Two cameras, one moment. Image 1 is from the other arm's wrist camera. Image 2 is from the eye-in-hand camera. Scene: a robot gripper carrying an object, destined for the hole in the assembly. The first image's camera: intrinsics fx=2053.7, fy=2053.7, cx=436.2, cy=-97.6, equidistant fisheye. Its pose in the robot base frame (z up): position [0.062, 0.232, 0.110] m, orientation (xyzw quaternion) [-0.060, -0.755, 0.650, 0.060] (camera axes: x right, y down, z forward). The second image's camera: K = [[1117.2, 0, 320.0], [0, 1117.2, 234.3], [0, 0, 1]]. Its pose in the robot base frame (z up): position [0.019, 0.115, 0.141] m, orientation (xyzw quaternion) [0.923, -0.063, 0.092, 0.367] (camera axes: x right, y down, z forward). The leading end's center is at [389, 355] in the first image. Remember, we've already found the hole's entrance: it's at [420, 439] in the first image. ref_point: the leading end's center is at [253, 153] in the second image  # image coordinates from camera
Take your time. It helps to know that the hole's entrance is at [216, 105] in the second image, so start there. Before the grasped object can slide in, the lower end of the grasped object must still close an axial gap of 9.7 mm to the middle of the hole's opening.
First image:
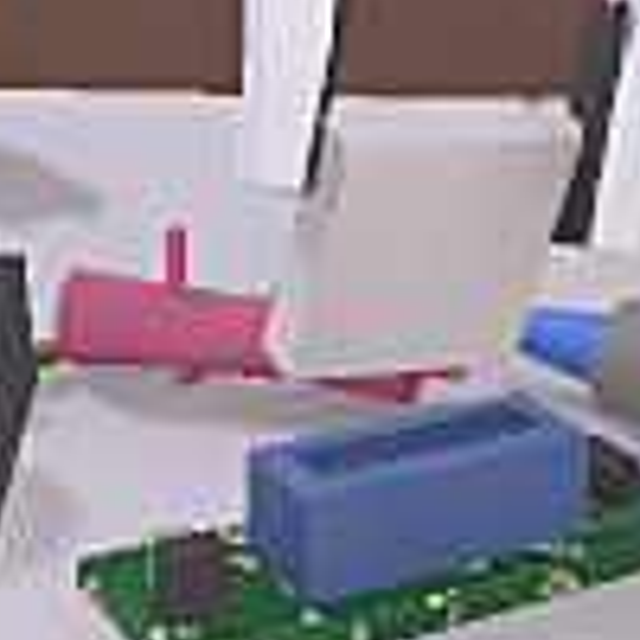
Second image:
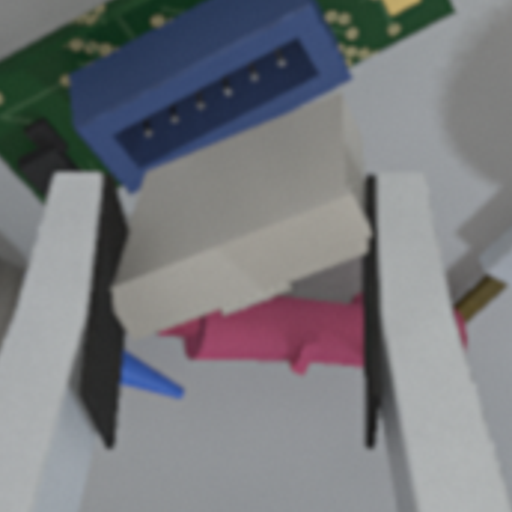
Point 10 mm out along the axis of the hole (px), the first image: [421, 356]
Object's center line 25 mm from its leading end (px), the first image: [446, 163]
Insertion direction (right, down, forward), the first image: [-0.01, 0.99, 0.15]
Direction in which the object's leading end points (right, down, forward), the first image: [-0.25, 0.90, 0.35]
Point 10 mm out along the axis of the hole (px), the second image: [227, 150]
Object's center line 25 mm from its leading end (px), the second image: [241, 247]
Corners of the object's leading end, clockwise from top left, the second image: [146, 171], [341, 90], [361, 134], [169, 212]
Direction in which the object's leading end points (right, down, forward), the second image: [0.00, -0.49, 0.87]
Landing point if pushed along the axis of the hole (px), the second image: [240, 109]
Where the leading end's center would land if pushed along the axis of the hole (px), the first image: [388, 436]
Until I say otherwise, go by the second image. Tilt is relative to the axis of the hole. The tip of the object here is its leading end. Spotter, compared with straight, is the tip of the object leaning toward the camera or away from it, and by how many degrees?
Away from the camera, 16°
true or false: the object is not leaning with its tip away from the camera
false
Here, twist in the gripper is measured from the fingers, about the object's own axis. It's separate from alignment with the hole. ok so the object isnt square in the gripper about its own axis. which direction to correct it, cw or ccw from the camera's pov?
cw
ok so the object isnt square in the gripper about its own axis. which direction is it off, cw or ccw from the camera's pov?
ccw
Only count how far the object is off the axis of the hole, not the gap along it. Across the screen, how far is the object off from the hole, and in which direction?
3 mm to the right
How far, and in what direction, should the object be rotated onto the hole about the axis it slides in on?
2 degrees counterclockwise
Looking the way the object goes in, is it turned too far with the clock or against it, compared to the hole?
With it
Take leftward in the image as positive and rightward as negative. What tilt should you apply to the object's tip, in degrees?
10°
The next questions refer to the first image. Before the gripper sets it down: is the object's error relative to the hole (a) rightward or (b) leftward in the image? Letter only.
b
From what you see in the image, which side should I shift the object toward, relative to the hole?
The right
